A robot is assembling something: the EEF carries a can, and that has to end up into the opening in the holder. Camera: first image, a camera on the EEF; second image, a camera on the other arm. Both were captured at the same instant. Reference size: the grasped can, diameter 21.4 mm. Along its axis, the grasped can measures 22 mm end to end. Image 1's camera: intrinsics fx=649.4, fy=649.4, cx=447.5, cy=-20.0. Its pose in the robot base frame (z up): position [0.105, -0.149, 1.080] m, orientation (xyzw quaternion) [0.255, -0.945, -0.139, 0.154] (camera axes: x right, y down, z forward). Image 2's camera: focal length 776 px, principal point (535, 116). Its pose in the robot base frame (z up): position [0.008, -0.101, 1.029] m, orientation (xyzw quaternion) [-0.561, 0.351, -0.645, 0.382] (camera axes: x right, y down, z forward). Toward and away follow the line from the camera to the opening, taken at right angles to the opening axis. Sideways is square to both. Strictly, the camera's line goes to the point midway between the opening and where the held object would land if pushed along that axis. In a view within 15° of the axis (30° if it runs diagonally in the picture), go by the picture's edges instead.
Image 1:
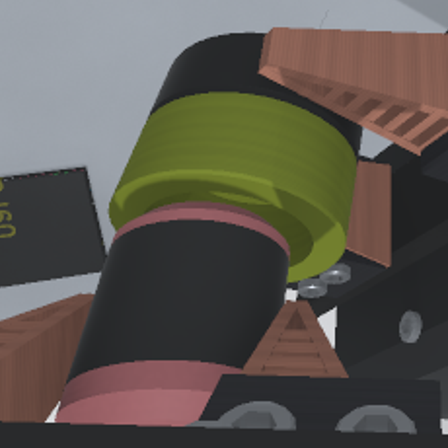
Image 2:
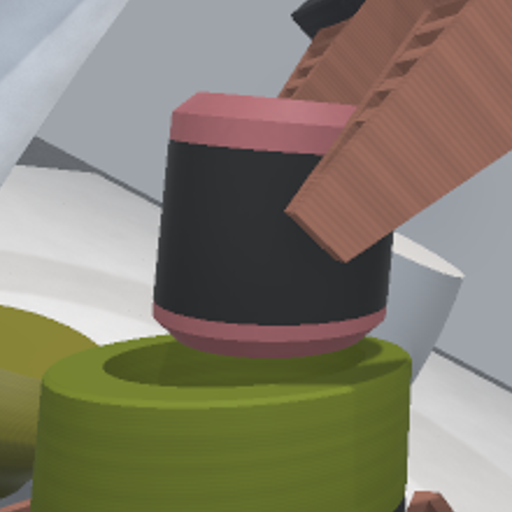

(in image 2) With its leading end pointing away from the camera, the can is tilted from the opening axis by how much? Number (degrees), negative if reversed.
5

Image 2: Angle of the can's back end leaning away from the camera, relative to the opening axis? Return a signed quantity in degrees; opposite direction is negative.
-5

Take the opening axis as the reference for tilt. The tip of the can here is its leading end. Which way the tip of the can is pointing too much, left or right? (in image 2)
It points too much to the left.

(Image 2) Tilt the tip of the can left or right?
Right

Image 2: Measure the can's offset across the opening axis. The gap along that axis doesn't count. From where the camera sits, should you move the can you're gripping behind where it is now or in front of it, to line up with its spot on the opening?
In front

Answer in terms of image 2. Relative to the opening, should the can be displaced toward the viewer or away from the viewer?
Toward the viewer
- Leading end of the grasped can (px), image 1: (206, 236)
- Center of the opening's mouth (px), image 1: (229, 236)
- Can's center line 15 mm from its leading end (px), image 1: (179, 365)
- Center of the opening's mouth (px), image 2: (241, 357)
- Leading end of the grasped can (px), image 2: (272, 331)
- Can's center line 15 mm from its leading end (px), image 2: (286, 177)
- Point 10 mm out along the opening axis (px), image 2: (248, 247)
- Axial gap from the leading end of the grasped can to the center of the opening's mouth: 1.8 mm
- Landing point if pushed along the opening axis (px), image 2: (270, 350)
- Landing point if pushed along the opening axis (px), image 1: (210, 223)
